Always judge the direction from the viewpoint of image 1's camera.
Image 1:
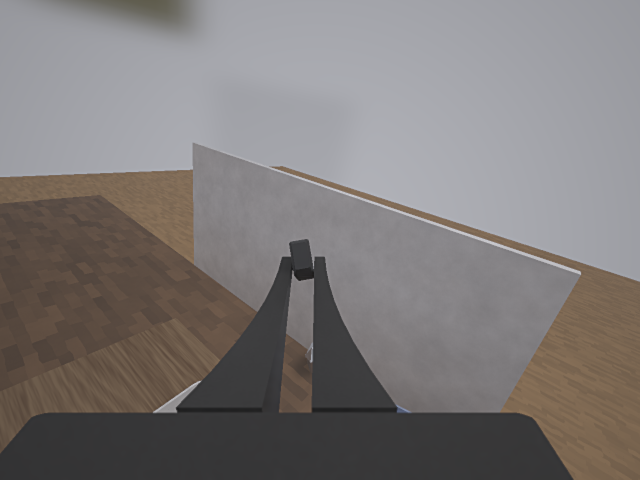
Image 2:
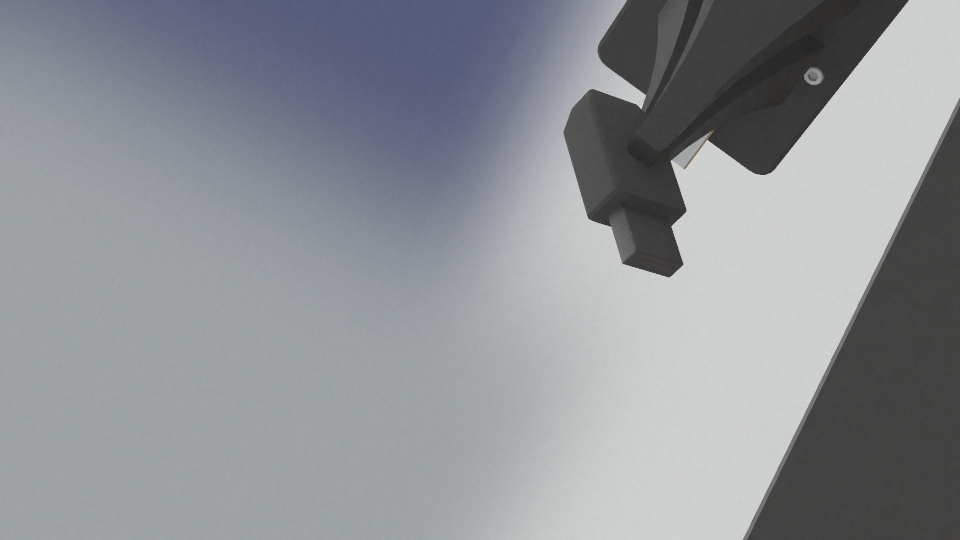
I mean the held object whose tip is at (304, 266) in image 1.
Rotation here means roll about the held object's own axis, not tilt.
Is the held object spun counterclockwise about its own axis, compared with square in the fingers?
Yes
